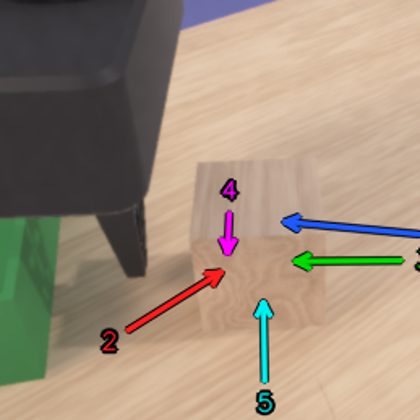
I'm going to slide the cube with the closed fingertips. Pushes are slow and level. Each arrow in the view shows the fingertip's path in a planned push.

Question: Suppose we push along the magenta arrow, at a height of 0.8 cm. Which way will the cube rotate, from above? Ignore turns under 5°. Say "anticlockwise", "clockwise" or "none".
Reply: anticlockwise
